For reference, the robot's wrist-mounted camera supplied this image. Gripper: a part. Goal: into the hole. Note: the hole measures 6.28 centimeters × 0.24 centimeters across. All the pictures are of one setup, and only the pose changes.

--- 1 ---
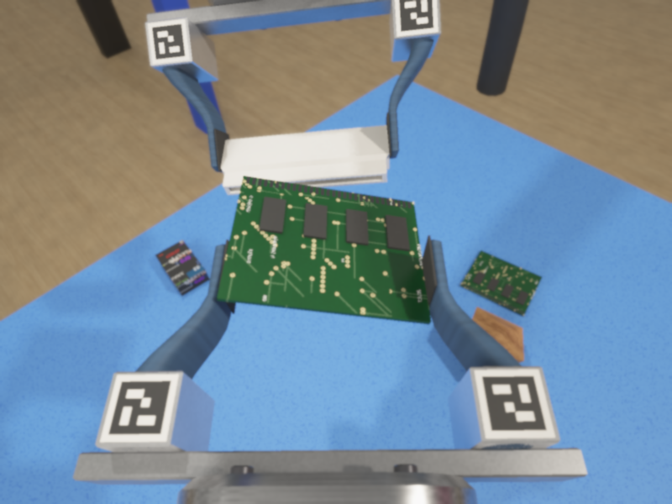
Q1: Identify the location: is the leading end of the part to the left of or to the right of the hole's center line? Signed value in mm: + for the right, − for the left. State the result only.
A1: 9.9
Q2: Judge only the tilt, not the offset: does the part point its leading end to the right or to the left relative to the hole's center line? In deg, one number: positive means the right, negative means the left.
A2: 1
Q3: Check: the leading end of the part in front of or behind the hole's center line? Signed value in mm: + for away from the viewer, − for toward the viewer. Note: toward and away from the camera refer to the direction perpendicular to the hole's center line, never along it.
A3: -15.6
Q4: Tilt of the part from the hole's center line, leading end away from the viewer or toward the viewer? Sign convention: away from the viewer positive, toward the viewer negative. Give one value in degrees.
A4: 7
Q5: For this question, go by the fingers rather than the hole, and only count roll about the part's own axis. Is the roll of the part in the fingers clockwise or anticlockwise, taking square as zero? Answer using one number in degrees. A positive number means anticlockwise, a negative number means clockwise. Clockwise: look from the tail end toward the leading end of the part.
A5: -13
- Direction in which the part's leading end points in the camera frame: [0.01, -0.78, 0.63]
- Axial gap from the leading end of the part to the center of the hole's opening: 15.5 mm

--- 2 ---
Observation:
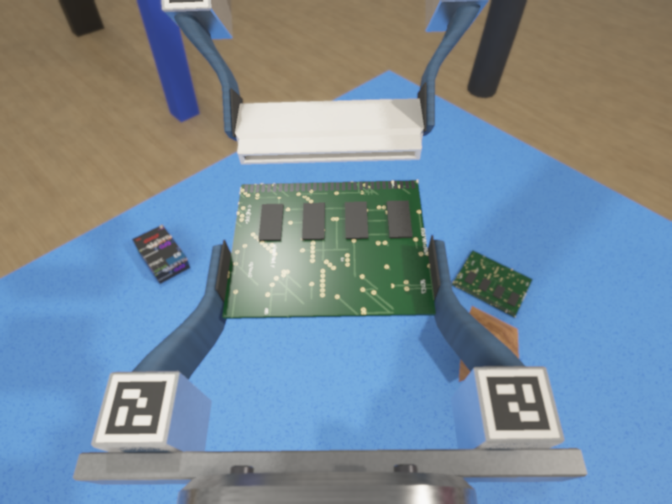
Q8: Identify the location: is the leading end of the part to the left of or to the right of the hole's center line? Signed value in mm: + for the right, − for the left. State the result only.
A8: 0.0
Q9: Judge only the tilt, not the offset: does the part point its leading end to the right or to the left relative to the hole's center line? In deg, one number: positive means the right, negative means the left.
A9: 0
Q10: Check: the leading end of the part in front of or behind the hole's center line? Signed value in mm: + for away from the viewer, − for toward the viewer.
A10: 0.0
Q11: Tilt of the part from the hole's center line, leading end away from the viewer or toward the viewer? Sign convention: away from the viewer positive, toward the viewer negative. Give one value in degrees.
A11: 0
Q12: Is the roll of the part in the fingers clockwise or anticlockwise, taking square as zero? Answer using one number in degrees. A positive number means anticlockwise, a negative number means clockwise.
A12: 0
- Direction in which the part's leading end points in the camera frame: [0.00, -0.85, 0.53]
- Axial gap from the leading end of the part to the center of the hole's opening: 12.6 mm
